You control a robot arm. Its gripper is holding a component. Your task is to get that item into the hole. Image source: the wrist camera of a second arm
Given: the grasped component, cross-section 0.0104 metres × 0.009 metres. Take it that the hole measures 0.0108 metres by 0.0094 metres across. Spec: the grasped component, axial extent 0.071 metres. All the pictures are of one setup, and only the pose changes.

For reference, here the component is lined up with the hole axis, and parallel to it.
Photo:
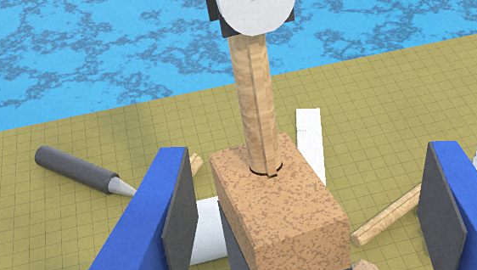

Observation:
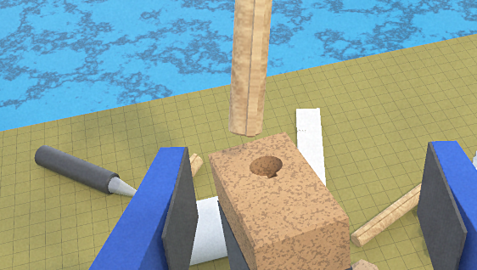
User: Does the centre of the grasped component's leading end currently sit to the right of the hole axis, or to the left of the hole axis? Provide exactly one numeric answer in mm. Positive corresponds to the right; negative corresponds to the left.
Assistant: -4.1

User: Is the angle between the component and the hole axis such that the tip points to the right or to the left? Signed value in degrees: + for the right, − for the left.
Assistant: -13

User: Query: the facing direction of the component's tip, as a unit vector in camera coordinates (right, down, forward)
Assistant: [-0.08, 0.93, 0.37]

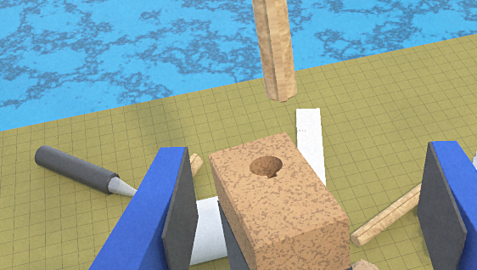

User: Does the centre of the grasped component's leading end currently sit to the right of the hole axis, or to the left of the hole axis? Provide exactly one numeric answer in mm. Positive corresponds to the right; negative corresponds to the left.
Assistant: +7.1

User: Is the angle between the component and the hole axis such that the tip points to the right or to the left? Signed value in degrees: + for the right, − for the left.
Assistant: +1

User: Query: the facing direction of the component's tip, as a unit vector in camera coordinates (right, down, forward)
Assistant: [0.13, 0.82, 0.56]

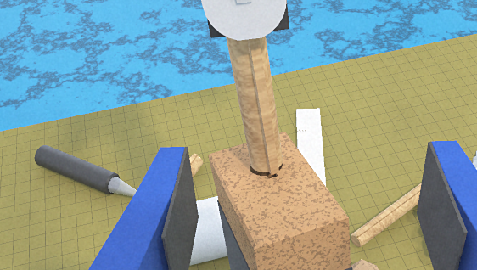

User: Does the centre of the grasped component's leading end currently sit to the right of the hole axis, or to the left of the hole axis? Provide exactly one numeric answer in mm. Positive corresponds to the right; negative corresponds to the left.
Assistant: +0.4

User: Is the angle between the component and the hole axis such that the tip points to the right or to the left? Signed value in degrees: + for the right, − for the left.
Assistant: +1

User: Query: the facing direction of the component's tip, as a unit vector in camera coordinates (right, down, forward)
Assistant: [0.12, 0.72, 0.69]

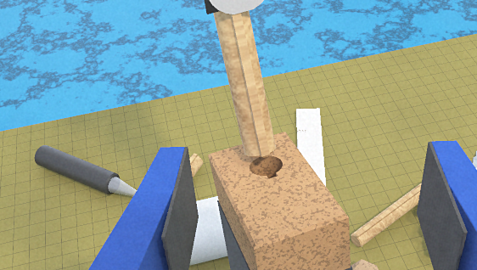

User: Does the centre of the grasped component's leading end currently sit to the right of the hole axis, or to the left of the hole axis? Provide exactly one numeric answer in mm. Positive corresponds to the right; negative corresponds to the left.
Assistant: -0.9

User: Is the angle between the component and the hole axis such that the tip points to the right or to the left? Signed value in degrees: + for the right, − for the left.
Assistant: +3

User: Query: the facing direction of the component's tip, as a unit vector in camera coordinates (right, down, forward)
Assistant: [0.19, 0.91, 0.37]

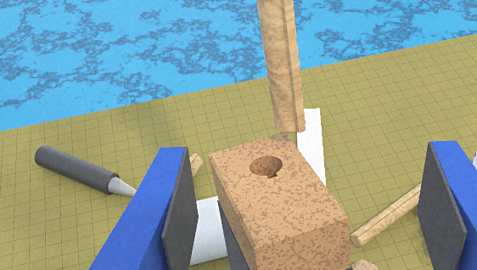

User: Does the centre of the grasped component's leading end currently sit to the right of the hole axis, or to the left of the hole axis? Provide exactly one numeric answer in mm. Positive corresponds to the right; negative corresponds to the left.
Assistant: +8.3

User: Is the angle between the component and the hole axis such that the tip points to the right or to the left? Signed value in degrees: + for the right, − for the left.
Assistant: +1

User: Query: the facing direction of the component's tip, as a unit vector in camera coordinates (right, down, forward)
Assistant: [0.13, 0.79, 0.60]

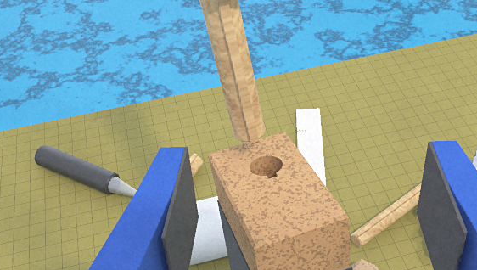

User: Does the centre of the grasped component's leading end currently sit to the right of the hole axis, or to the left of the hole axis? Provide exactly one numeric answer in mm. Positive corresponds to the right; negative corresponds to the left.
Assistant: -3.0

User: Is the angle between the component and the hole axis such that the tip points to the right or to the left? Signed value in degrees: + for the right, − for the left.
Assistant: +3

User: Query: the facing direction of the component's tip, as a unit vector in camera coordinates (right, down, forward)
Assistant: [0.17, 0.76, 0.63]

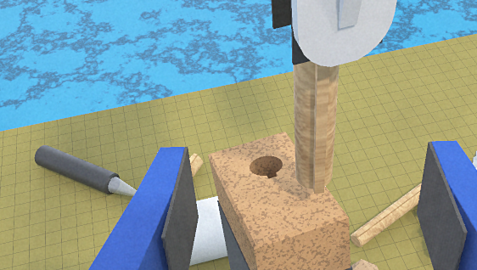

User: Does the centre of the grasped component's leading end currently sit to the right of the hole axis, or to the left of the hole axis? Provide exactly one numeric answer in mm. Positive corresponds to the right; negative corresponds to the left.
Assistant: +12.1

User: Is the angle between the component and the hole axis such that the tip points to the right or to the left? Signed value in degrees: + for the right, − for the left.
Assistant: -3

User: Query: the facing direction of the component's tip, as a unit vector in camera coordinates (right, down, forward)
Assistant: [0.05, 0.59, 0.81]
